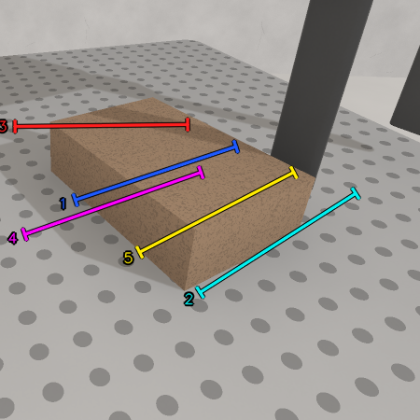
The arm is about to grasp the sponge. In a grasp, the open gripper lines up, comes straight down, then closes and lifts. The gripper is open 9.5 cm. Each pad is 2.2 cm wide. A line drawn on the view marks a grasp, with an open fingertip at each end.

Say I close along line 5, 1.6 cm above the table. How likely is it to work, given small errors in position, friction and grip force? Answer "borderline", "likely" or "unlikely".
likely
